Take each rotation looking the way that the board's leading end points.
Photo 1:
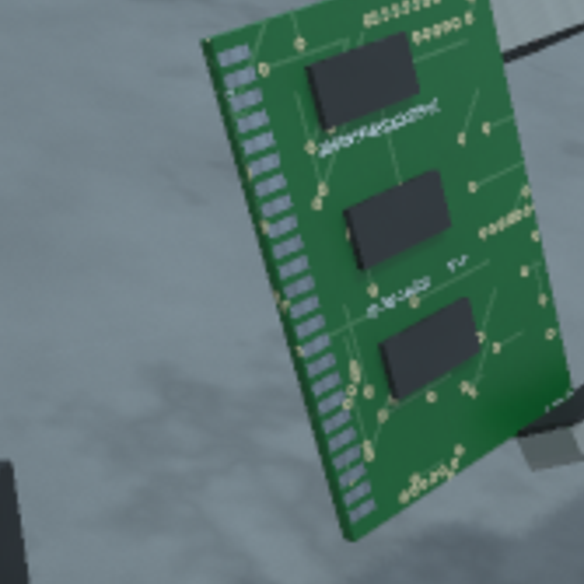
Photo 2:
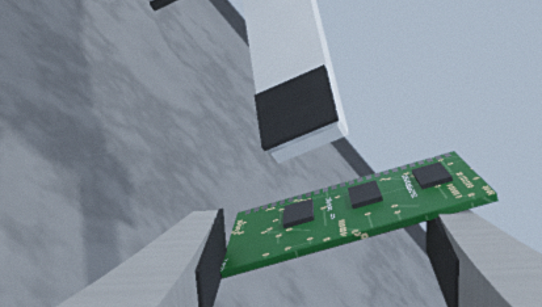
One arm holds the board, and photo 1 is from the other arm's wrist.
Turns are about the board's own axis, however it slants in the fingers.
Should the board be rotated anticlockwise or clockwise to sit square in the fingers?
clockwise
